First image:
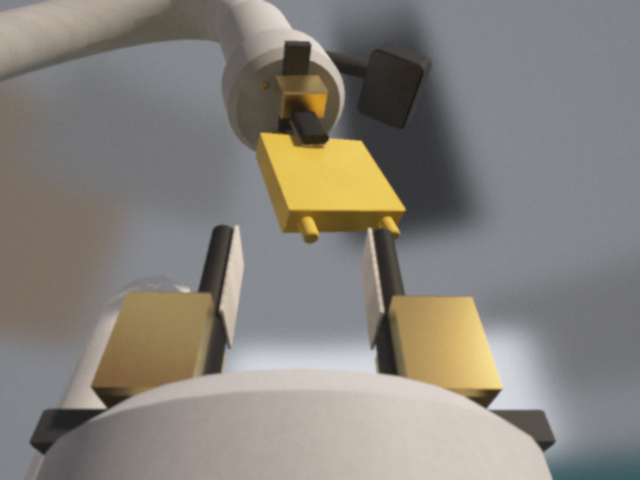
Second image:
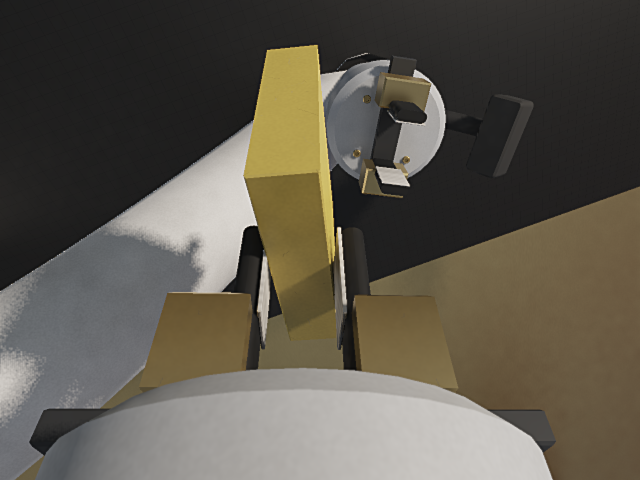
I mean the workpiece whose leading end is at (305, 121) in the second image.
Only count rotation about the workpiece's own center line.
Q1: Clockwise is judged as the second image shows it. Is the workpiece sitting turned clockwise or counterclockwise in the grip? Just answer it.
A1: Counterclockwise

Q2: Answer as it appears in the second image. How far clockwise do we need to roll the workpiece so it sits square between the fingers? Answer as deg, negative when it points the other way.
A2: +8
